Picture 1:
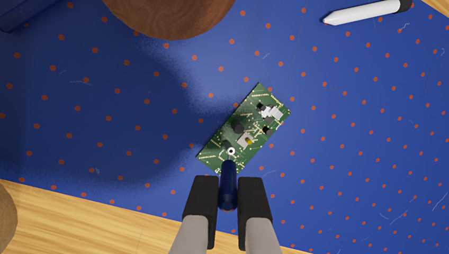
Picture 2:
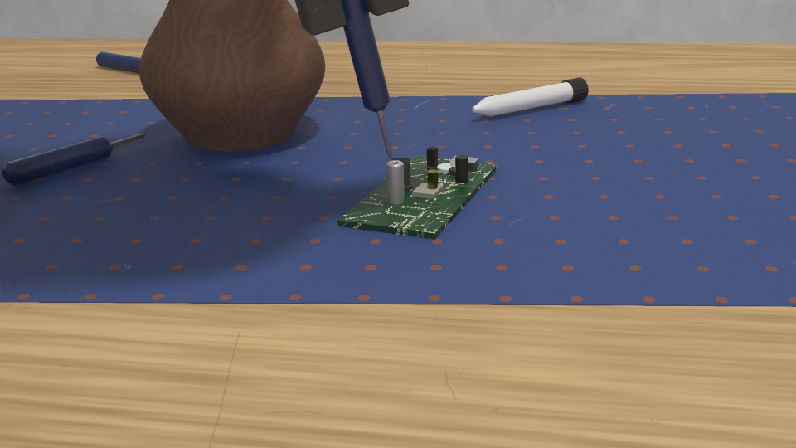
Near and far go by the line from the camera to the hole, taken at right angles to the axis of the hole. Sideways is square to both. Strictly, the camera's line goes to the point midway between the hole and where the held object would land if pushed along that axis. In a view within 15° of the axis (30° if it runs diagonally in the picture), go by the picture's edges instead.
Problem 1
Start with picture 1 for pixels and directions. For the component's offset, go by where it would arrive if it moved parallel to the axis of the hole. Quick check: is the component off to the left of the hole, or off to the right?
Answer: It's off to the left.
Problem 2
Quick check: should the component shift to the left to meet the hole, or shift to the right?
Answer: It should shift to the right.
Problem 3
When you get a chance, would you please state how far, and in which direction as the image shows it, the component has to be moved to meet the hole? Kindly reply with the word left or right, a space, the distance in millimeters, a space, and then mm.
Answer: right 2.1 mm
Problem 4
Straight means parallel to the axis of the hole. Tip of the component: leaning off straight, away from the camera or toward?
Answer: Away
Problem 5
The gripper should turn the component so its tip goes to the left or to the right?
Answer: So the tip goes to the left.
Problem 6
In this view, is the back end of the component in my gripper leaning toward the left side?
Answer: Yes
